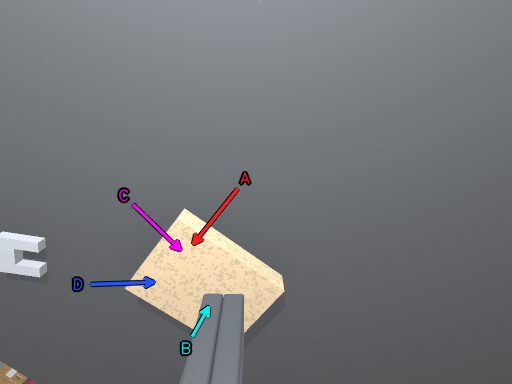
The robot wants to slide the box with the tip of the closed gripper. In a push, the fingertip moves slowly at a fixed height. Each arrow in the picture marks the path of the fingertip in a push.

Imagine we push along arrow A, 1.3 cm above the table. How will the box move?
It slides, and turns counterclockwise by about 15° (seen from above).
